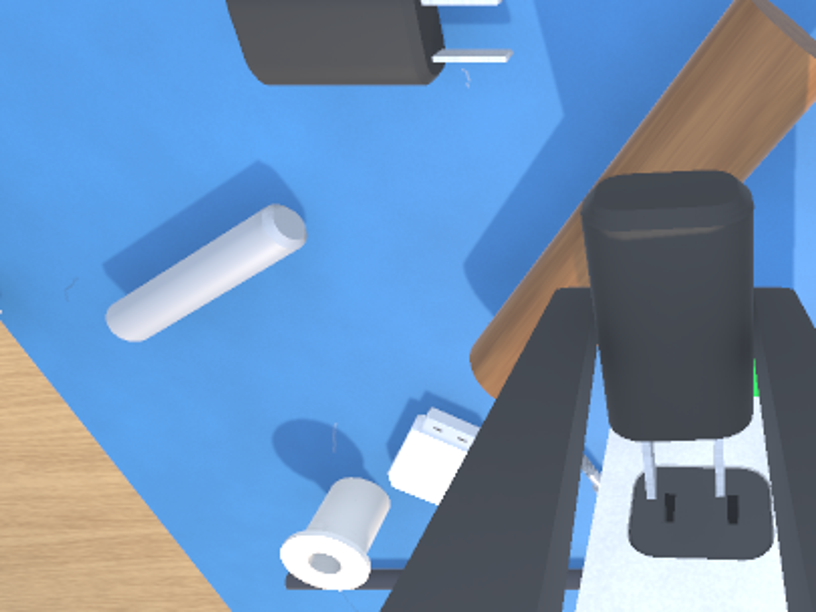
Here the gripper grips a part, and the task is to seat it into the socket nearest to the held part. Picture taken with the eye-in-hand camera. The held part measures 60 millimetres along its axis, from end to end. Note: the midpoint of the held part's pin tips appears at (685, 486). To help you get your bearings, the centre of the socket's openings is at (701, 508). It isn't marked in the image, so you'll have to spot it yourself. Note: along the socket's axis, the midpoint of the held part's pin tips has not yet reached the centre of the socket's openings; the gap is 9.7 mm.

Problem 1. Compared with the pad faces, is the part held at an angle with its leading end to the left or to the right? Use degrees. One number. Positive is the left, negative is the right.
-3.1

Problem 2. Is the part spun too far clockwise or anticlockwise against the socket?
anticlockwise

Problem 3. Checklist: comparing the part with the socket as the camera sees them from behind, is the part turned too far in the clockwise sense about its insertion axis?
No

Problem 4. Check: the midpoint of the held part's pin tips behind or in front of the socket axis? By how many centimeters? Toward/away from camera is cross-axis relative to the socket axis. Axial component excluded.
0.28 cm in front

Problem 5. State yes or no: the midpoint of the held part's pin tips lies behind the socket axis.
no

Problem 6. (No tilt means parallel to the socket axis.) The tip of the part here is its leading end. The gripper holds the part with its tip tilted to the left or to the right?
The tip is tilted to the right.

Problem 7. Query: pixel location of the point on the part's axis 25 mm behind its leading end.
(678, 381)

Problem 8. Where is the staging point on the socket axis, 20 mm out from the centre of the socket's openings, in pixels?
(700, 435)

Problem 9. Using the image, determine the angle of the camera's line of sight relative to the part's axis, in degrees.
42.6

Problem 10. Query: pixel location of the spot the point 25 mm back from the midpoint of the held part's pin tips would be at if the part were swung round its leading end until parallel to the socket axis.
(683, 383)

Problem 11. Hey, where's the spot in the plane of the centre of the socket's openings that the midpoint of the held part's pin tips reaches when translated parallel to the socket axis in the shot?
(686, 520)

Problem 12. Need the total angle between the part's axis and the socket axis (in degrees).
2.1
